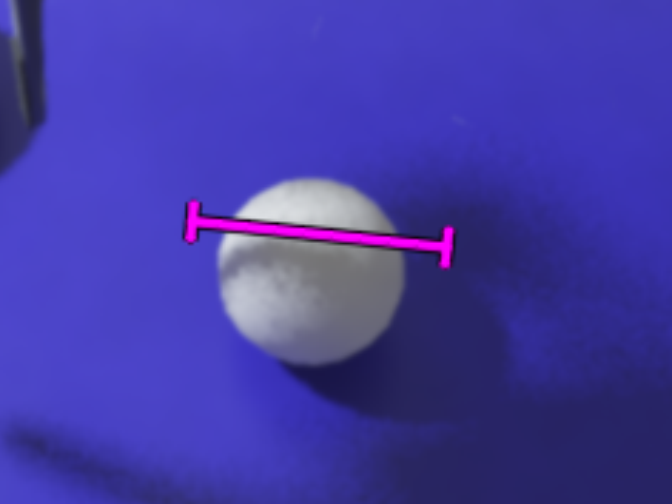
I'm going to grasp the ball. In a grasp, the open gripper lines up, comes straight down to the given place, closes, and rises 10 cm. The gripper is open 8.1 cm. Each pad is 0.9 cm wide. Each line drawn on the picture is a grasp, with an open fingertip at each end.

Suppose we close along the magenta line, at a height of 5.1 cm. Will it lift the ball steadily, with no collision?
No.
